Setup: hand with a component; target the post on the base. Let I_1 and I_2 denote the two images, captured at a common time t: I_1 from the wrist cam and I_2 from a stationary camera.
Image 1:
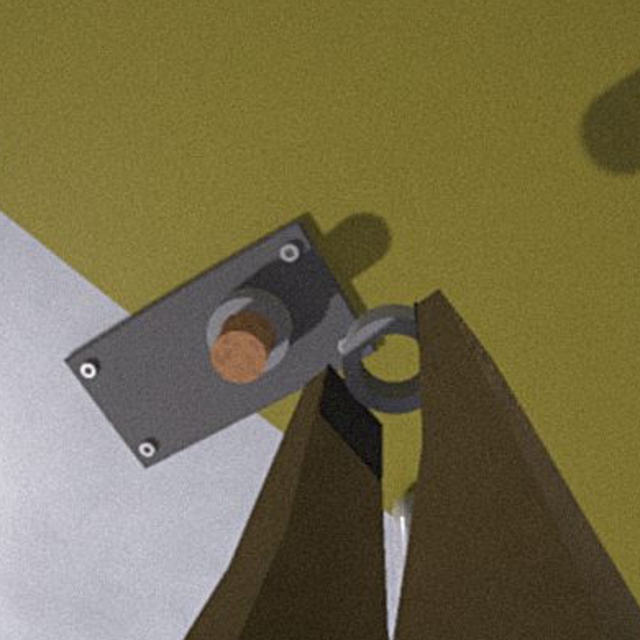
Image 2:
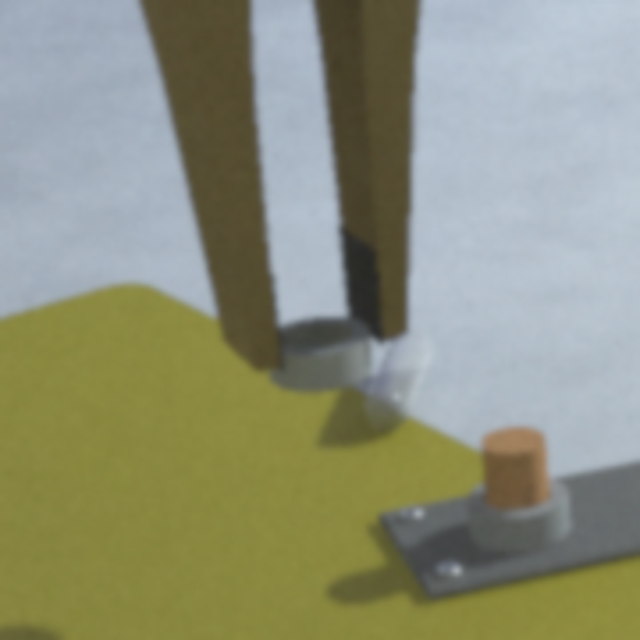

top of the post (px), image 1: (238, 357)
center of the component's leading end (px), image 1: (394, 351)
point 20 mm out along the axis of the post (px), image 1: (221, 399)
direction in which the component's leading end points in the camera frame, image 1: [0.03, -0.48, 0.88]
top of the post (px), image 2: (513, 439)
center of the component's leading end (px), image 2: (321, 372)
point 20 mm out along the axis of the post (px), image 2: (505, 342)
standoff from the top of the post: 17.3 mm
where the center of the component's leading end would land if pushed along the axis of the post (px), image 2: (329, 457)
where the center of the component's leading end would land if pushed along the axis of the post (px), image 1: (393, 318)
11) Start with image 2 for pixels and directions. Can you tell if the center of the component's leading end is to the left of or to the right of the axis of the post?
left
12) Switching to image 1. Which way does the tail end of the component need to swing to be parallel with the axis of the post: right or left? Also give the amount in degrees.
0°
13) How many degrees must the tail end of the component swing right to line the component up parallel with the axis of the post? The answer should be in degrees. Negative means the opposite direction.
0
